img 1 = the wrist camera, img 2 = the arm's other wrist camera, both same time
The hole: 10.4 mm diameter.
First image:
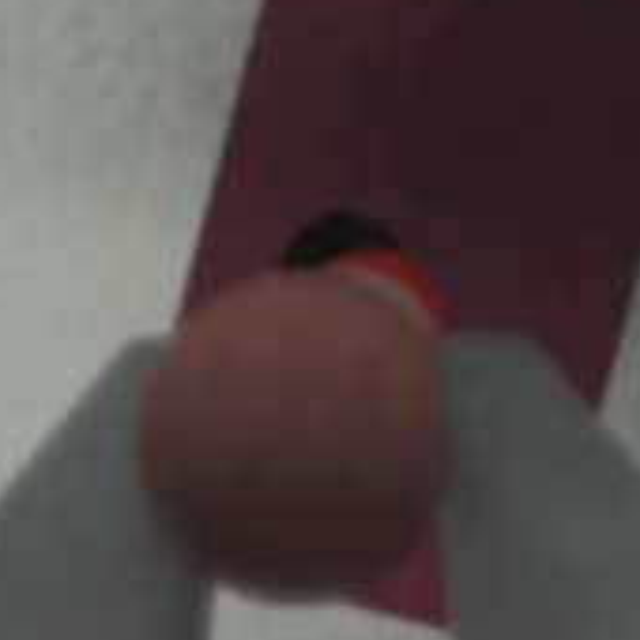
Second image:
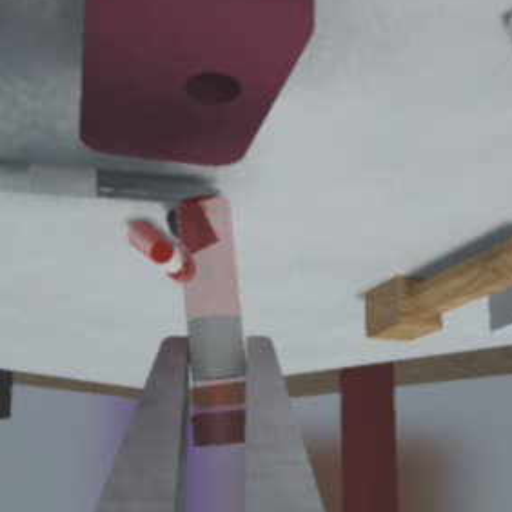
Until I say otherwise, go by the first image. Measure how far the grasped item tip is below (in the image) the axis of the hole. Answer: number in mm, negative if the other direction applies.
-1
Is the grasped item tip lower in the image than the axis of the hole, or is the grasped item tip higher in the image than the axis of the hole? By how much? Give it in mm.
1 mm higher
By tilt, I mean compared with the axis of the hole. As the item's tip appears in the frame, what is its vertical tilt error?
Tip tilted down
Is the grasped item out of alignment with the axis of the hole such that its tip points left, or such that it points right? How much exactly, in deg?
5° right
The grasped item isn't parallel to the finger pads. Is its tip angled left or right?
Right
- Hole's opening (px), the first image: [343, 275]
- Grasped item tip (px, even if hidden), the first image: [371, 322]
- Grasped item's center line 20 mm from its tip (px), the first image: [345, 361]
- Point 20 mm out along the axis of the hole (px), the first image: [346, 332]
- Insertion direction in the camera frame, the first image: [0.00, -0.03, 1.00]
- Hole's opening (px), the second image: [213, 88]
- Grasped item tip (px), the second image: [203, 202]
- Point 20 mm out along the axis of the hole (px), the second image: [212, 193]
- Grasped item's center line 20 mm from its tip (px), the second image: [213, 314]
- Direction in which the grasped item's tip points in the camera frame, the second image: [-0.10, -0.99, 0.03]
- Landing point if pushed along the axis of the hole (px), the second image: [204, 91]
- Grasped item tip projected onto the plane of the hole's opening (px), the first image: [364, 263]
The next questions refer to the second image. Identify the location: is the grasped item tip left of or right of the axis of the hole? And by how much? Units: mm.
2 mm left
